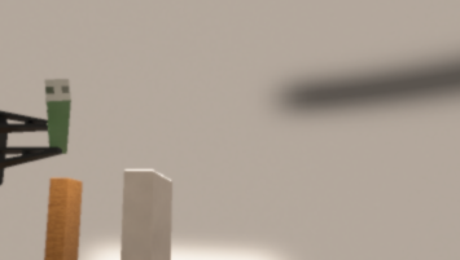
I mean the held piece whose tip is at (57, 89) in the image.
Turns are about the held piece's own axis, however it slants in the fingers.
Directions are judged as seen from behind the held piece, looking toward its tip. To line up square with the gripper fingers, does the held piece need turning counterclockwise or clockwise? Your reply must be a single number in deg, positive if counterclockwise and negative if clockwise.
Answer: 9.3
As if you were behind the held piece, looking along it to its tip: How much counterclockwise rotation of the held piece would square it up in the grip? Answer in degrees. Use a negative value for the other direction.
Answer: 9.3
